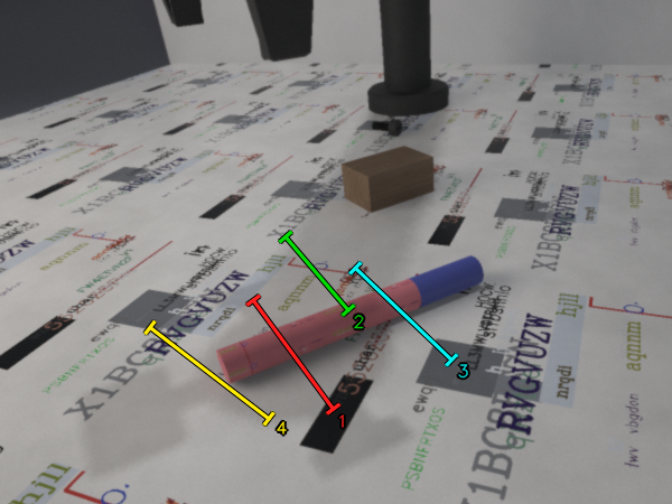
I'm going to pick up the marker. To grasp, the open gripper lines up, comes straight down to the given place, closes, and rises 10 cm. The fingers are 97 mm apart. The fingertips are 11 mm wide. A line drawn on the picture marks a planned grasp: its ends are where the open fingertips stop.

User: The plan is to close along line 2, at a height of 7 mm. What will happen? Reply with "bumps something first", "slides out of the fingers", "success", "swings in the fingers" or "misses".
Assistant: bumps something first
